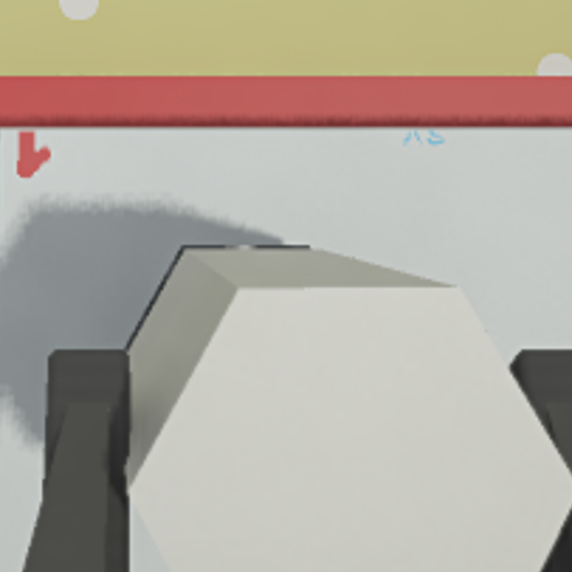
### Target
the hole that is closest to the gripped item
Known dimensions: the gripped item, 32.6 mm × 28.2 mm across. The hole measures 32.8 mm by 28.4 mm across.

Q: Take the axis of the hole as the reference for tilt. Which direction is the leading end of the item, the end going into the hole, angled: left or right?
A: left

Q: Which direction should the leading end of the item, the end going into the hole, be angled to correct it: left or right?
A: right

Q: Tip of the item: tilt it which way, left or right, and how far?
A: 2.0° to the right
